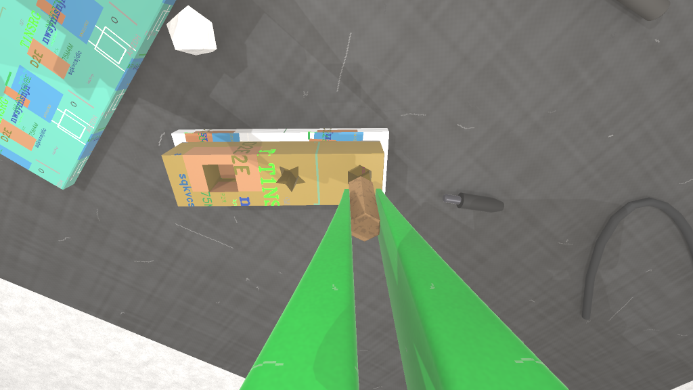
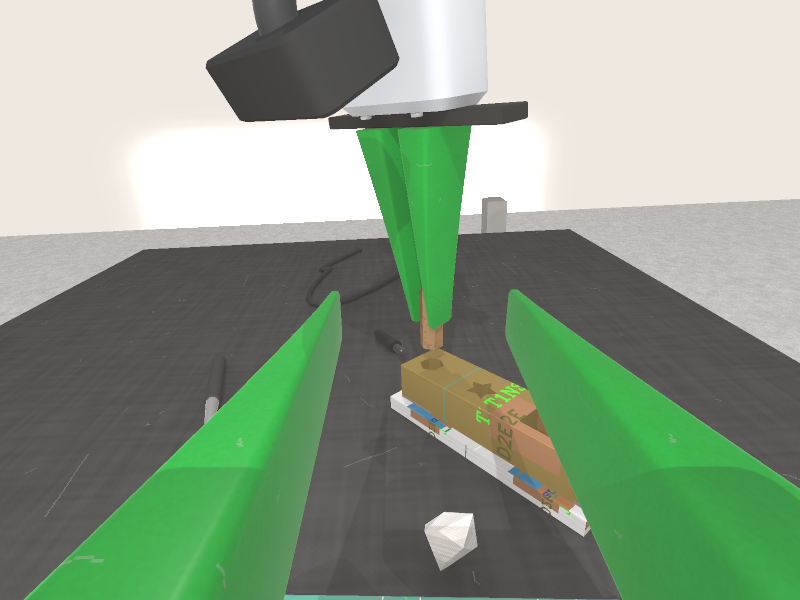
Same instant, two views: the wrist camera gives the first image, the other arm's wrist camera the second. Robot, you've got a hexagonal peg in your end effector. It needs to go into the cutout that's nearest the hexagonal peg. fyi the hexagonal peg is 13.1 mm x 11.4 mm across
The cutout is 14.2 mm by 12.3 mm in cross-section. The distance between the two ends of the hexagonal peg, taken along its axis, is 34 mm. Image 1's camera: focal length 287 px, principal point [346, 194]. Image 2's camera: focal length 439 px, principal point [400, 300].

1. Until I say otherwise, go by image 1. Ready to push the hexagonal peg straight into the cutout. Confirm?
Yes. It's lined up and straight, so push it straight in.
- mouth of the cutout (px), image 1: [359, 177]
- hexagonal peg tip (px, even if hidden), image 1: [360, 187]
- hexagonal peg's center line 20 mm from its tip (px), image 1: [362, 209]
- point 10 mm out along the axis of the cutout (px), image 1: [360, 185]
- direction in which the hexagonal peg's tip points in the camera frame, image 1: [-0.01, -0.47, 0.88]
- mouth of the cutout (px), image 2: [431, 364]
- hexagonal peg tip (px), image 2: [431, 345]
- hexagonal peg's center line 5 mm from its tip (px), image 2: [431, 337]
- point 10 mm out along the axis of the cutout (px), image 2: [431, 348]
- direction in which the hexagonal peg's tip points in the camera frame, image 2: [0.04, 0.93, 0.38]
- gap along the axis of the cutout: 0.012 m
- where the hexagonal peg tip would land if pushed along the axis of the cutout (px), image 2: [431, 364]
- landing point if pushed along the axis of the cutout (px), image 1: [359, 177]
